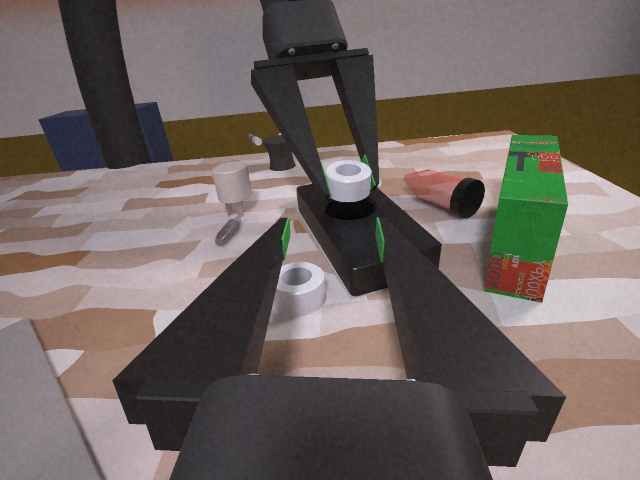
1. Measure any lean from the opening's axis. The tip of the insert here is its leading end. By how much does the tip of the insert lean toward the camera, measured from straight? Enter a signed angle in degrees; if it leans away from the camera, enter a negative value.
-5°

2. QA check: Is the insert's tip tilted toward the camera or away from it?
The tip is tilted 5° away from the camera.

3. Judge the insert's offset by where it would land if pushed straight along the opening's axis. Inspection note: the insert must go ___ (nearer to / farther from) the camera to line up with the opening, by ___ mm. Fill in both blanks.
Nearer to, 4.2 mm

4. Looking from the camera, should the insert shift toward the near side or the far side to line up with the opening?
Near side

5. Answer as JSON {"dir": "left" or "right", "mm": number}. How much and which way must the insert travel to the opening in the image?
{"dir": "right", "mm": 1.2}

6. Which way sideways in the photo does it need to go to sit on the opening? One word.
right

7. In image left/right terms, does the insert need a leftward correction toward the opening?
No
